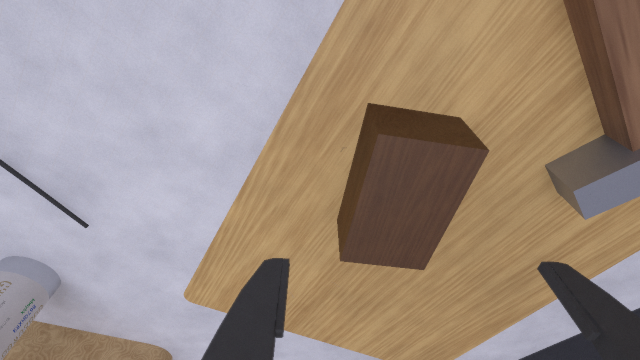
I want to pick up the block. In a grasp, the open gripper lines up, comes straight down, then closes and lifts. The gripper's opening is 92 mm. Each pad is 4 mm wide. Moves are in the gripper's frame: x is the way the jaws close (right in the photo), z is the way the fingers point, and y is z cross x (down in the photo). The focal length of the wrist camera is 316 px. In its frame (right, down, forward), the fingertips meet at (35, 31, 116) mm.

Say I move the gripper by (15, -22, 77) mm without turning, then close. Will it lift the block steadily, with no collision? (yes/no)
no

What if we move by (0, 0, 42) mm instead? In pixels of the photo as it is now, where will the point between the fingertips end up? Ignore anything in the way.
(392, 193)

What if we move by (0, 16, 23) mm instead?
(395, 246)
